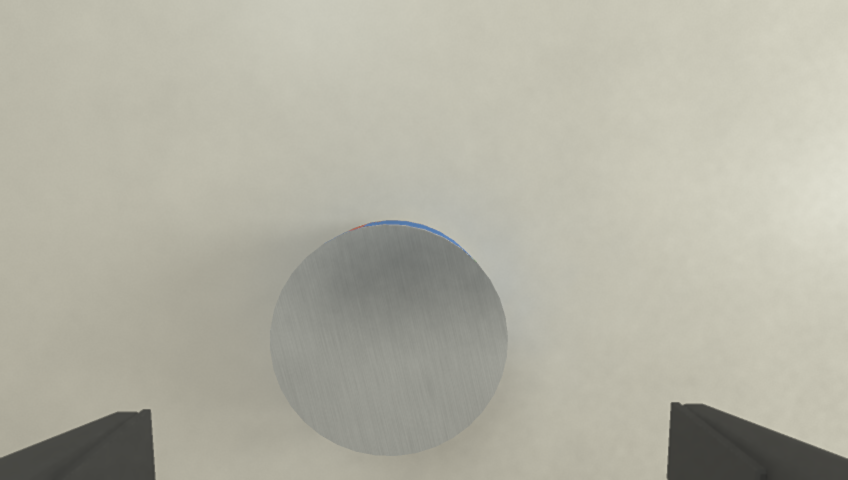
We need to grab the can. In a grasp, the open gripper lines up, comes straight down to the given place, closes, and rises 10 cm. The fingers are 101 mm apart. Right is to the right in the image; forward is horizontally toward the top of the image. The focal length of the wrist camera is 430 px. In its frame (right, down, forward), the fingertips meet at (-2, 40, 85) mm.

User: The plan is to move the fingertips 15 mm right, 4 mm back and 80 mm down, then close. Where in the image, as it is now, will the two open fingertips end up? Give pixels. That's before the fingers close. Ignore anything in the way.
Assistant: (321, 334) and (583, 331)

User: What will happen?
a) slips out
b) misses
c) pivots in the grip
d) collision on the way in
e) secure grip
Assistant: d
